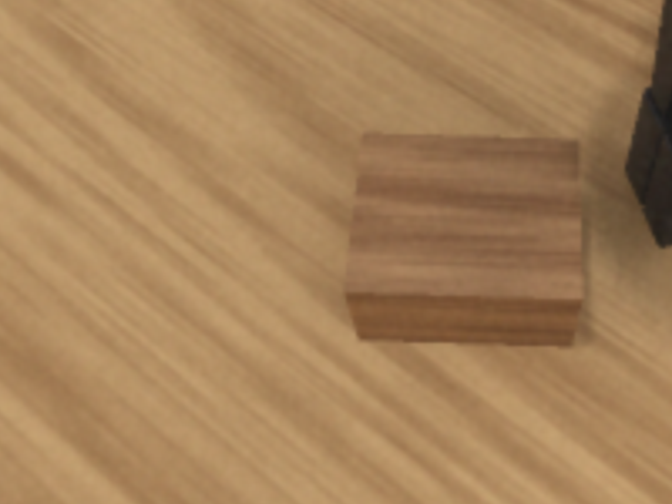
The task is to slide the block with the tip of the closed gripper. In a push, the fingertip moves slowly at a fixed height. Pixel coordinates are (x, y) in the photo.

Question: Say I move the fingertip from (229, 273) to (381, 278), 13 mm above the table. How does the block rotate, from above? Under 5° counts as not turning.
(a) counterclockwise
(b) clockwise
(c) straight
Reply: a
